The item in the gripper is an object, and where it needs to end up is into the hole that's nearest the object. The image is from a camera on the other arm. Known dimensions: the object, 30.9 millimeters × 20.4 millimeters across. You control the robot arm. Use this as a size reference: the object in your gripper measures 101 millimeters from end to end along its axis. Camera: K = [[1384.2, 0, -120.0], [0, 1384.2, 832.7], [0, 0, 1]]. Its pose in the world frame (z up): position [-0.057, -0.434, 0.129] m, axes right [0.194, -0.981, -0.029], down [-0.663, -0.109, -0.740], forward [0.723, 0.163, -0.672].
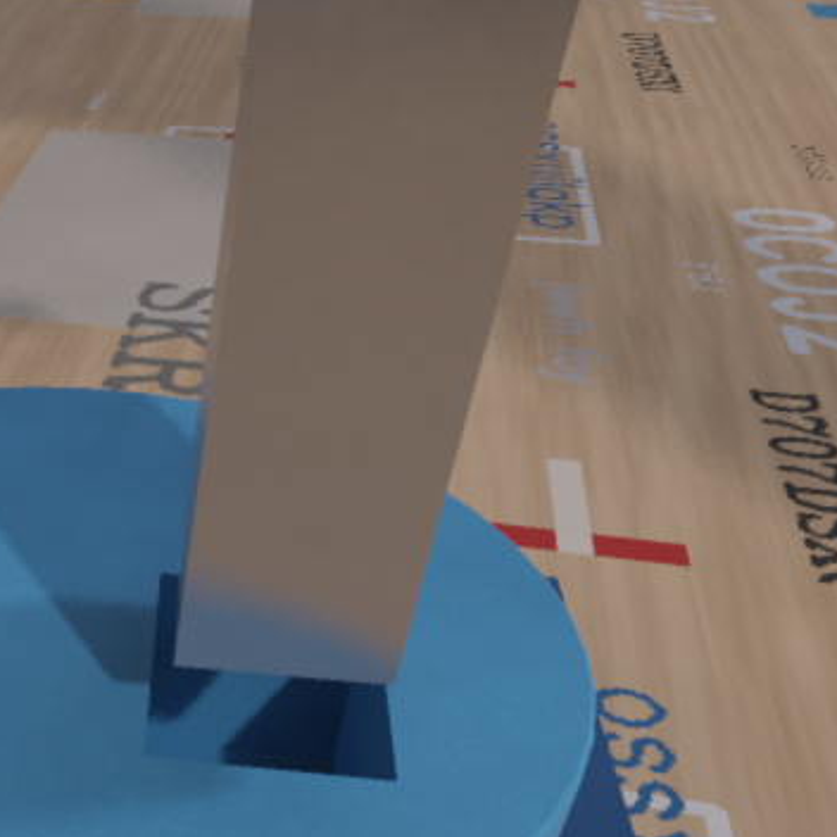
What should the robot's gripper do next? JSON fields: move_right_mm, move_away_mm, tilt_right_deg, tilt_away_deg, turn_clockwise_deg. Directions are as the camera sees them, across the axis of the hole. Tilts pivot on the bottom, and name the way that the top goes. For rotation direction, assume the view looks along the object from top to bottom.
{"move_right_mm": 0.2, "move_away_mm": 0.4, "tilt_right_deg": 0, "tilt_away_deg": 0, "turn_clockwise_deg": 0}

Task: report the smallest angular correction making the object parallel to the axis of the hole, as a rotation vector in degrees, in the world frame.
[0, 0, 0]

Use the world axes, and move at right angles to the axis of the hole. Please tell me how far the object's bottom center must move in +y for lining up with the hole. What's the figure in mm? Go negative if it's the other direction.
-0.3

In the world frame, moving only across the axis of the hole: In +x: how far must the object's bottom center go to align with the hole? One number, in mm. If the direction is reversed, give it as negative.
0.4

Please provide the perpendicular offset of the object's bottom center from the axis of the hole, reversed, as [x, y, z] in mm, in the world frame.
[0.4, -0.3, 0.0]

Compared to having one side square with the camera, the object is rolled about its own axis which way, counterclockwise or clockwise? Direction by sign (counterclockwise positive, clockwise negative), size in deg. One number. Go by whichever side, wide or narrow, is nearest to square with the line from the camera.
6
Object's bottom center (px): [280, 588]
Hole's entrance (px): [267, 667]
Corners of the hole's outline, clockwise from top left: [160, 572], [374, 589], [397, 781], [143, 756]
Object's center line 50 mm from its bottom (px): [384, 42]
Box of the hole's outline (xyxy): [143, 572, 397, 781]
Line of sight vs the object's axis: 59°
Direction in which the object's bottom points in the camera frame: [0.03, 0.74, 0.67]
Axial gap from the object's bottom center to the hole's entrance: 10.1 mm
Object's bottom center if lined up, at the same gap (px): [282, 586]
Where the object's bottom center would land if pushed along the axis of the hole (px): [264, 668]
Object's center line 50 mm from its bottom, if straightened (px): [384, 42]
